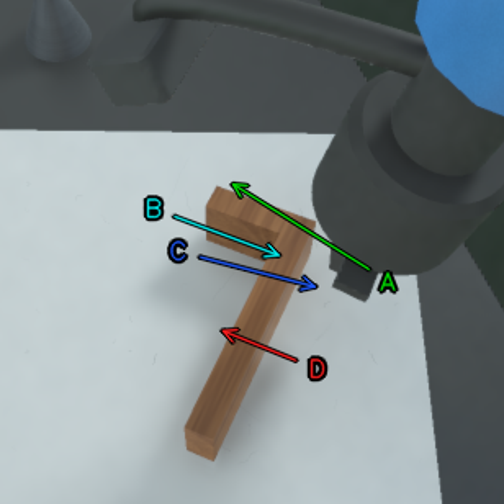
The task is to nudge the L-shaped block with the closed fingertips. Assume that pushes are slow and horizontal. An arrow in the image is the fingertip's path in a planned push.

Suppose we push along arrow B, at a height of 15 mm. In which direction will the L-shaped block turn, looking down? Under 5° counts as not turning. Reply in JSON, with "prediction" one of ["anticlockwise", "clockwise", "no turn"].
{"prediction": "clockwise"}
